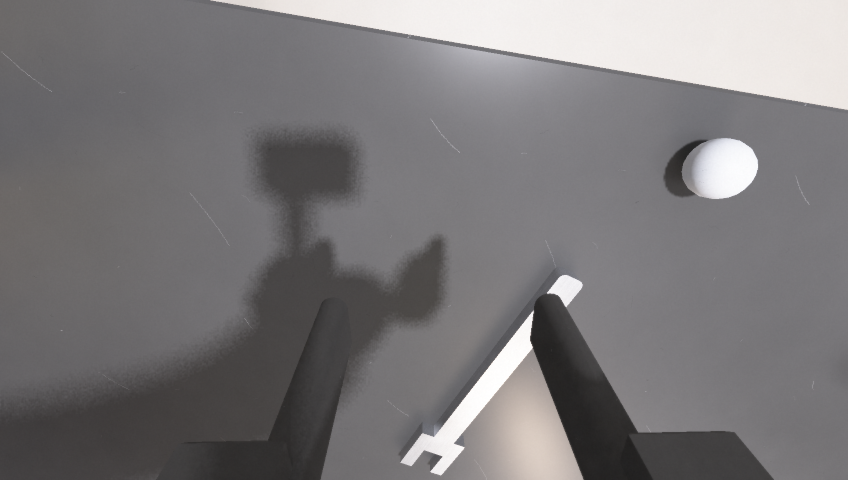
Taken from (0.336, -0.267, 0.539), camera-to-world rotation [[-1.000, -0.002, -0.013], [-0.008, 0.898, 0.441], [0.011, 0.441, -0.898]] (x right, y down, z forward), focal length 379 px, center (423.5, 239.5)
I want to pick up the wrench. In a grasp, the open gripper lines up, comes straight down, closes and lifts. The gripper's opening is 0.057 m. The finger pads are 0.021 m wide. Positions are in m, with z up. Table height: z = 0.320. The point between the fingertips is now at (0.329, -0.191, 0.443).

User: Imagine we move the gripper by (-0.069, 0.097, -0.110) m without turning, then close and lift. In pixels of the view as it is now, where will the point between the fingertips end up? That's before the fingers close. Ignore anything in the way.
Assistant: (529, 333)

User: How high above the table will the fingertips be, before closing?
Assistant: 0.014 m

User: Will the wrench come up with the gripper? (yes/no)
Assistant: no
